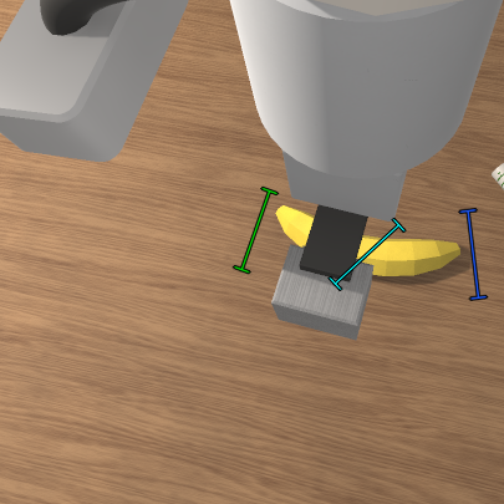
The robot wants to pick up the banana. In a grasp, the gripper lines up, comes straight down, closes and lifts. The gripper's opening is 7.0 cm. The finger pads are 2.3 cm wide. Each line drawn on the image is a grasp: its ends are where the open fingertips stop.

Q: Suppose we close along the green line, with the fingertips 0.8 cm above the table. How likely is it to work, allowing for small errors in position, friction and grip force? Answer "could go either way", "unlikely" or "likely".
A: unlikely
